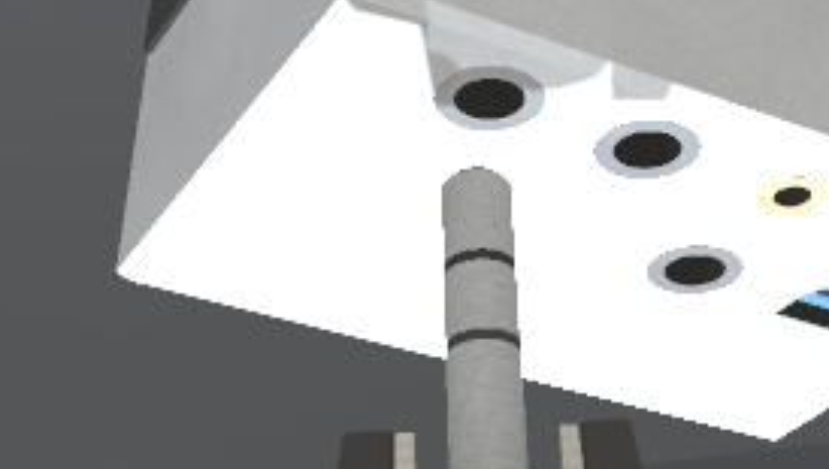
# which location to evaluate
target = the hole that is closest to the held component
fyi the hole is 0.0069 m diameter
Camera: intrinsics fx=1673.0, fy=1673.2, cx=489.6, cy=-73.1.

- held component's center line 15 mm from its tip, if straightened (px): [477, 329]
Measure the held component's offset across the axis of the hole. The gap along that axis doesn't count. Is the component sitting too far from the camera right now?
No
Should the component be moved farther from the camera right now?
Yes
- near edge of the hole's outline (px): [489, 78]
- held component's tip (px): [475, 179]
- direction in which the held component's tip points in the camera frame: [-0.04, -0.75, 0.65]
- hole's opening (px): [489, 99]
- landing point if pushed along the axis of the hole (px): [474, 82]
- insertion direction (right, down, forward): [-0.01, -0.76, 0.65]
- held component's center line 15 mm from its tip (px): [482, 329]
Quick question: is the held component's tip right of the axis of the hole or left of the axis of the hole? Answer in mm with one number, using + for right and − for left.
-1.4
